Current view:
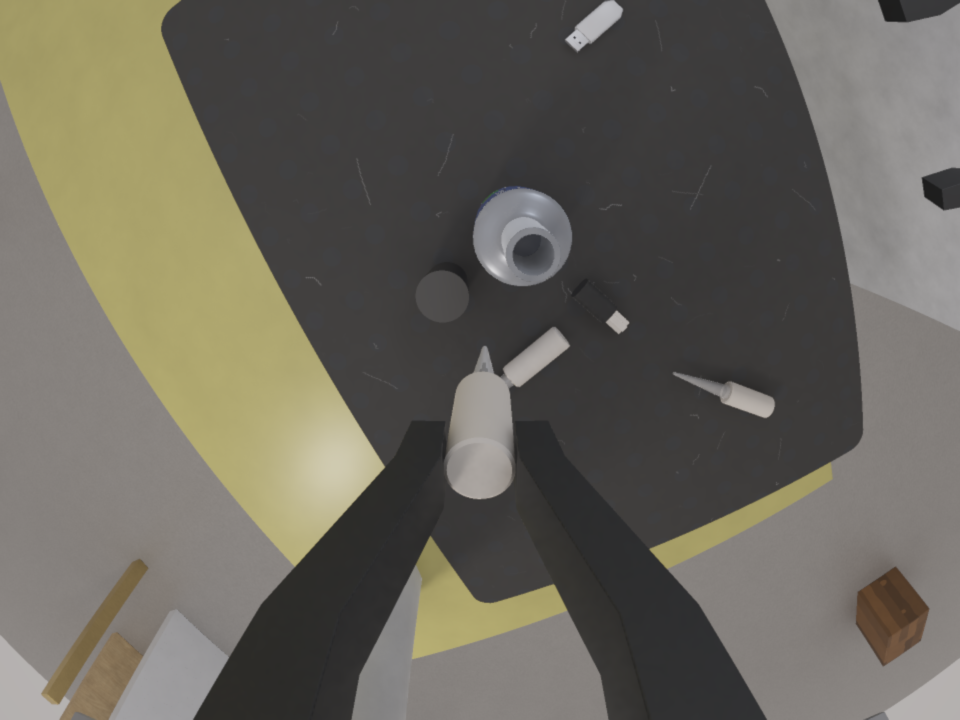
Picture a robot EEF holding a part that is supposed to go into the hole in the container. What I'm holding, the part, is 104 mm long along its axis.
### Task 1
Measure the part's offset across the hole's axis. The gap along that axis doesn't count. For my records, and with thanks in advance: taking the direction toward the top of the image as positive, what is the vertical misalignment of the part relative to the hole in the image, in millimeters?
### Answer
-42.0 mm
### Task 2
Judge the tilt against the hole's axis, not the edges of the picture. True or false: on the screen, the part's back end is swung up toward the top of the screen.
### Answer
True
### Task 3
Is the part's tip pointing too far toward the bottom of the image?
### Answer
Yes
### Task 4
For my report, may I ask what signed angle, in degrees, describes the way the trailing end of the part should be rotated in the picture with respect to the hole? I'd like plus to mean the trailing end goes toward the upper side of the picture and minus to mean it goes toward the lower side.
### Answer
-2°
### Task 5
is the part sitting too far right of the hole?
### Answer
no
